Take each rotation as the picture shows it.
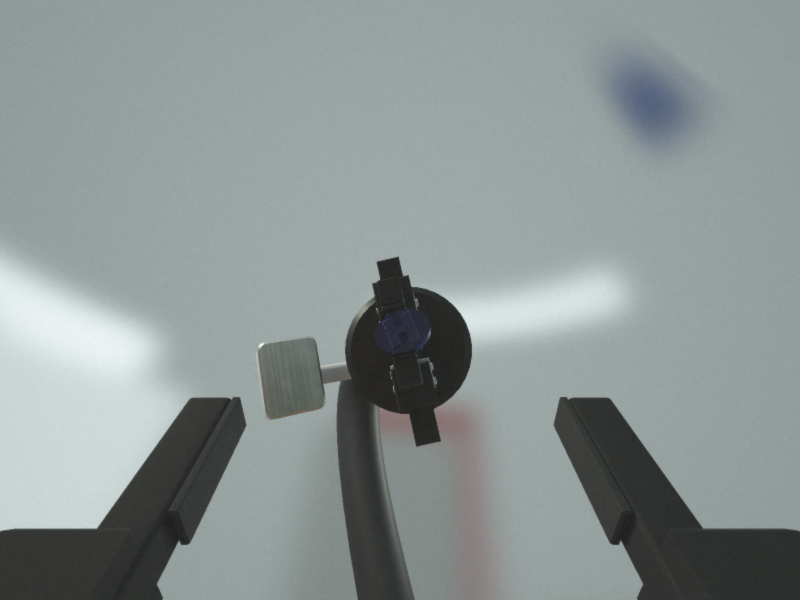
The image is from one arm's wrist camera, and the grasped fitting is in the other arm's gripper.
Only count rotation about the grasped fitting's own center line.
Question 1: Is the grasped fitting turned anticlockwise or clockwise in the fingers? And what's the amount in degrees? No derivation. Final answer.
anticlockwise, 10°
